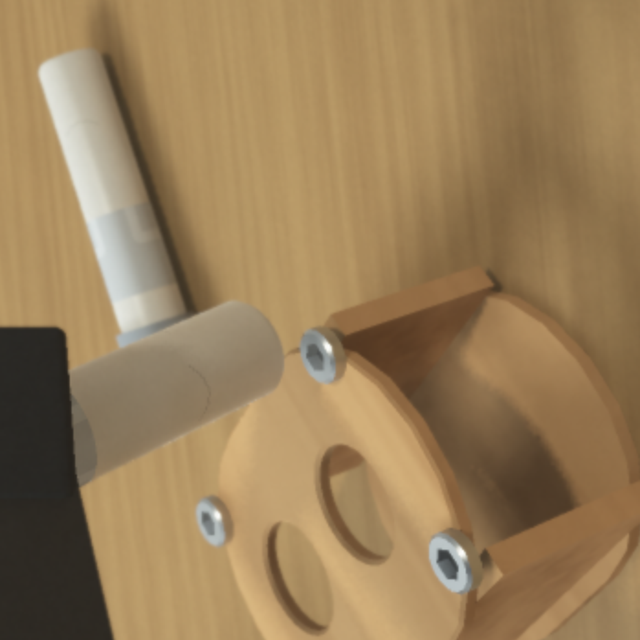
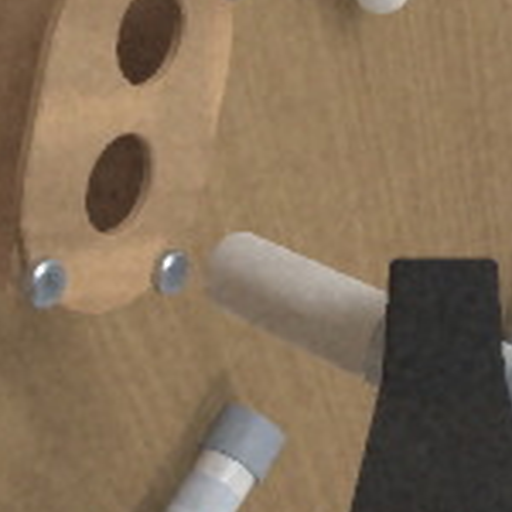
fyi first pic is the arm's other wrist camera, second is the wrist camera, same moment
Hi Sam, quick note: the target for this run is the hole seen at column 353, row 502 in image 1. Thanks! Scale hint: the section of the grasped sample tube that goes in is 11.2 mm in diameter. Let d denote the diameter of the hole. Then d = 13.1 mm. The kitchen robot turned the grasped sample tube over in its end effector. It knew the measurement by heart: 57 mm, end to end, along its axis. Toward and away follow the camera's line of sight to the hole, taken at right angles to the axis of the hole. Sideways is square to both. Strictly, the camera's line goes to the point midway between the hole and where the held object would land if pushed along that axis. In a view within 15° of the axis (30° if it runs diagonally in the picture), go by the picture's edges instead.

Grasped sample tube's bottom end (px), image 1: [252, 345]
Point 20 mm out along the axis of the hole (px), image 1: [210, 560]
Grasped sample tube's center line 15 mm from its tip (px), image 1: [155, 390]
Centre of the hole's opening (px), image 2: [122, 186]
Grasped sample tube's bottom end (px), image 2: [228, 268]
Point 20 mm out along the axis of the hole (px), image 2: [251, 229]
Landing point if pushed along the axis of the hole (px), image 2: [188, 253]
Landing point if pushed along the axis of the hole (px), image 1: [300, 329]
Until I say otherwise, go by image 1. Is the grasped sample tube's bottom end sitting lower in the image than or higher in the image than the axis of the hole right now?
Higher
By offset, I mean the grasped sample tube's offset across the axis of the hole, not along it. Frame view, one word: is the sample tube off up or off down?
up
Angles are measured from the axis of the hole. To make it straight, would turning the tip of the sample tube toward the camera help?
Yes
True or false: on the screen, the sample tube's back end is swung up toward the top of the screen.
False
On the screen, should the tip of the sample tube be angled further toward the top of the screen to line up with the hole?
No
